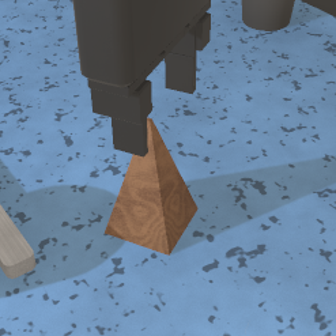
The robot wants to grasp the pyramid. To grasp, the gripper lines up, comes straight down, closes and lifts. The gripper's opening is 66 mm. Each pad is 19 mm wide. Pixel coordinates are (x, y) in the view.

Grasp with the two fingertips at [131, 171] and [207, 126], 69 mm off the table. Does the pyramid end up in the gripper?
No
